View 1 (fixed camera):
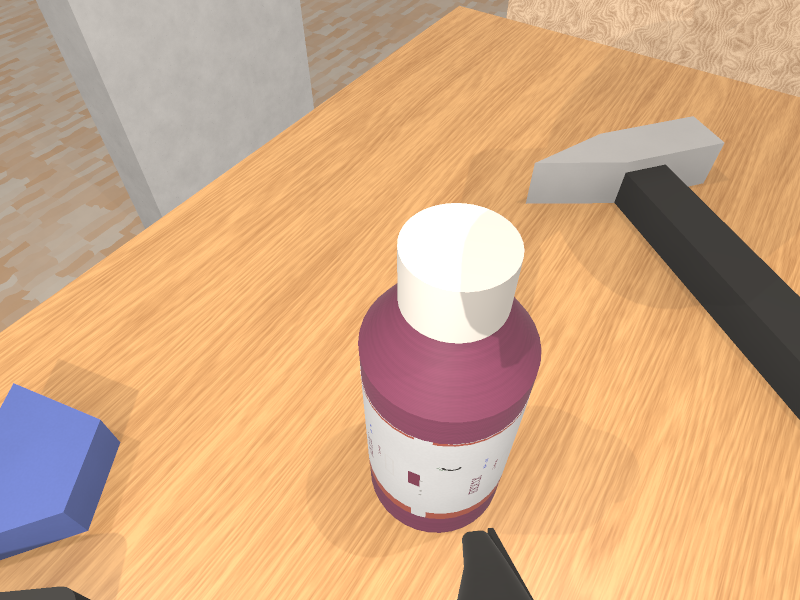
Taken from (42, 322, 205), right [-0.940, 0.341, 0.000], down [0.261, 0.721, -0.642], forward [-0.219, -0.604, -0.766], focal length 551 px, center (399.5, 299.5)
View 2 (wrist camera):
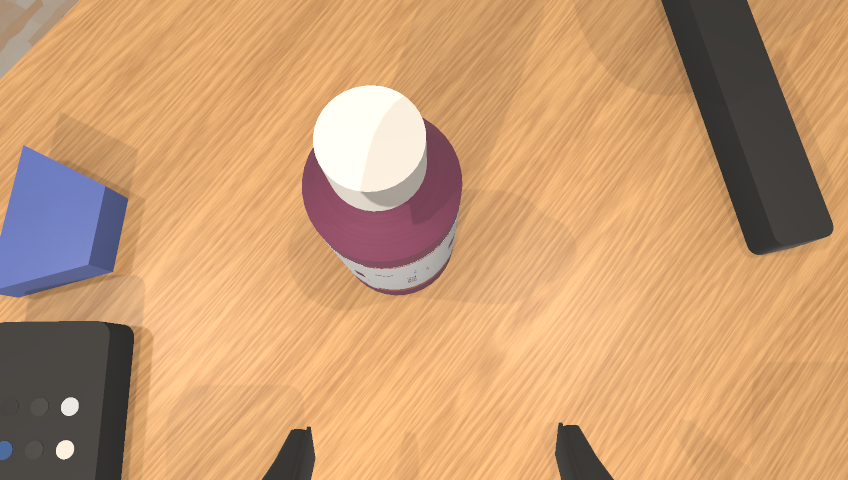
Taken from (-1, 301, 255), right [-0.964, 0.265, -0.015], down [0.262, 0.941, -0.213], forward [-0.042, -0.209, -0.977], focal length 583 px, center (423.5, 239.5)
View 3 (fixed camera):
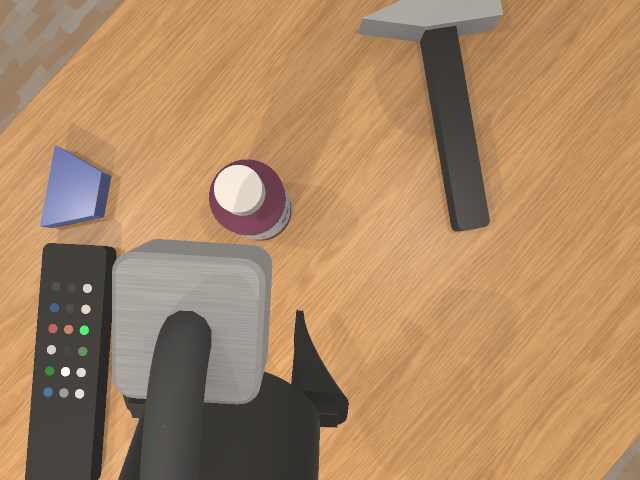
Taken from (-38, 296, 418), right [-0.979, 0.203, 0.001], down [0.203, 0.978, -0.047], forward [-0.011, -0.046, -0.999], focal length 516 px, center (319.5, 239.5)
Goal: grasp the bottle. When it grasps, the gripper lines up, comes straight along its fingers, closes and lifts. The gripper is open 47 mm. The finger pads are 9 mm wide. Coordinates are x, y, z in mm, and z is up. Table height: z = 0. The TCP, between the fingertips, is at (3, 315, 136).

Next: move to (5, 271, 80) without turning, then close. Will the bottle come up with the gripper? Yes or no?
No

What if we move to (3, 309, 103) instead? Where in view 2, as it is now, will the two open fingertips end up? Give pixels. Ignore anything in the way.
(334, 402) and (522, 399)

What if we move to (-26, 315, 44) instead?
(445, 386) and (579, 384)
